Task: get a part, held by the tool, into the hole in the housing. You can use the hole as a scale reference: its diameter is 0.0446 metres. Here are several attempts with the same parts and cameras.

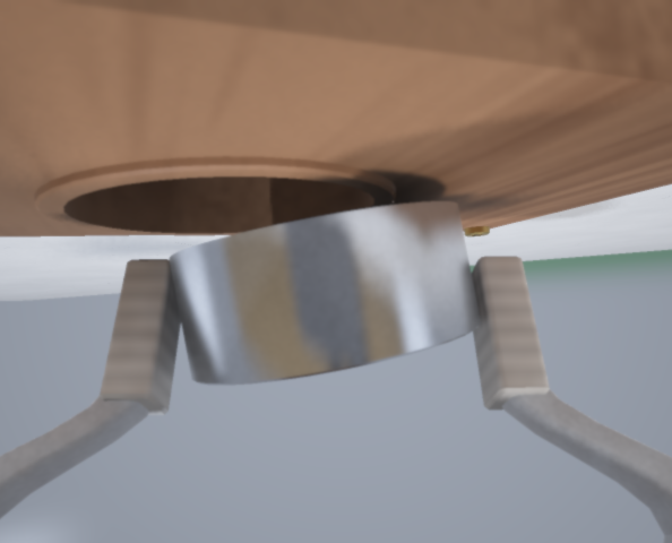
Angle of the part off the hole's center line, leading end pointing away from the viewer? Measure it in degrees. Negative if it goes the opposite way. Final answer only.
-2
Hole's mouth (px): [228, 212]
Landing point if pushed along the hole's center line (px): [314, 208]

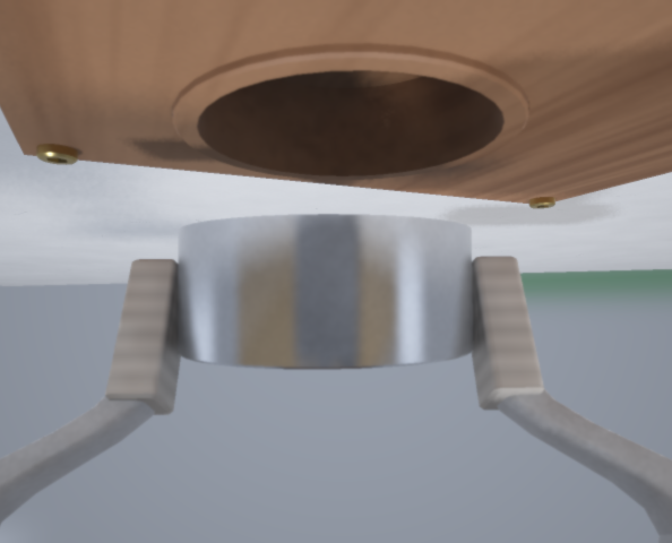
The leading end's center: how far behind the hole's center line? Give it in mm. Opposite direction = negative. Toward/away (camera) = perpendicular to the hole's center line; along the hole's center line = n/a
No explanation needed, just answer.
2.9
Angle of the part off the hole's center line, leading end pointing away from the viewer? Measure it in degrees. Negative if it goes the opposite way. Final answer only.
-3
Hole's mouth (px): [350, 137]
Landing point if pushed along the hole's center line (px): [325, 144]
